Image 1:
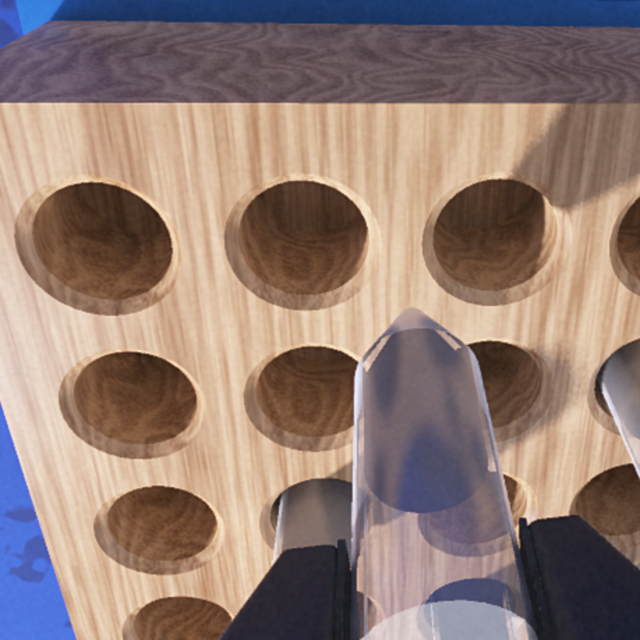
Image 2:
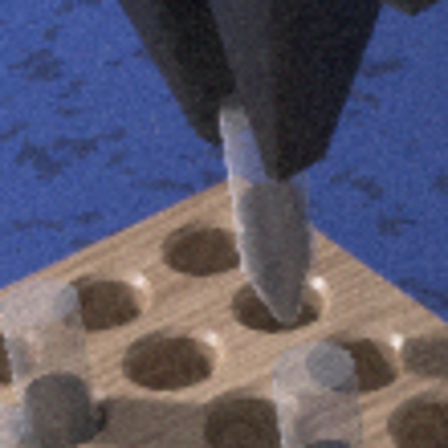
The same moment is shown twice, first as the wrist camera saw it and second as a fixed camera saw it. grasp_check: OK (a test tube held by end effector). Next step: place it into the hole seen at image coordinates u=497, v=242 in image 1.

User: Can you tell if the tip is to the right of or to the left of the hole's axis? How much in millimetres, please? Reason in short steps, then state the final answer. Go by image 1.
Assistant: Tip at (412, 319), hole at (497, 242)
Gap along the axis ≈ 6.9 mm
Pushed straight in, it lands at (409, 291)
Its miss has a component of 96.4 px left
Scale that way ≈ 7.62 px/mm
Offset = 96.4 / 7.62 = 12.7 mm
=> left, 12.7 mm
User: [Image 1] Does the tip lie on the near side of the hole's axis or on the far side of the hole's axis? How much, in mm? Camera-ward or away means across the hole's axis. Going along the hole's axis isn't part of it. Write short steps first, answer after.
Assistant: Image 1: tip at (412, 319), hole at (497, 242)
Image 2: tip at (287, 318), hole at (358, 360)
Let g be the gap along the axis, d the offset away from image 1's camera, and s the offset to the right in image 1
s ≈ -12.7 mm
In image 1 it looks 5.8 mm out along the axis: 0.48 g + 0.87 d + 0.12 s = 5.8
In image 2 it looks 9.1 mm out along the axis: 0.8 g - 0.42 d - 0.43 s = 9.1
Solving: g = 7.0 mm, d = 4.6 mm
=> far side, 4.6 mm
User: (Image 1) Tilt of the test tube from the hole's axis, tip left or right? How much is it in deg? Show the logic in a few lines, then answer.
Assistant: Tip at (412, 319)
30 mm back along its center line: (429, 498)
If it were straight, that would be at (430, 499)
The difference has a component of 0.3 px left
At about 11.03 px/mm, that's 0.3 / 11.03 = 0.0 mm
Its tail end leans asin(0.0 / 30) = 0° that way
=> 0 degrees
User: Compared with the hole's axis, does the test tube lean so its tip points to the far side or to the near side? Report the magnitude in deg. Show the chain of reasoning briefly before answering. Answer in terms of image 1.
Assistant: If it were straight, the test tube would be seen about 33° from end-on
It's seen about 33° from end-on
Its tail end leans 33 - 33 = 0°
=> 0 degrees
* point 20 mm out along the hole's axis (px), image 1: (525, 327)
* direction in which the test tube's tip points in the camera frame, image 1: [-0.10, -0.48, 0.87]
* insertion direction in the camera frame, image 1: [-0.10, -0.48, 0.87]
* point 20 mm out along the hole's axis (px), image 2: (347, 270)
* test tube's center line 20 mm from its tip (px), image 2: (274, 227)
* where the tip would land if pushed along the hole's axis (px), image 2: (291, 348)
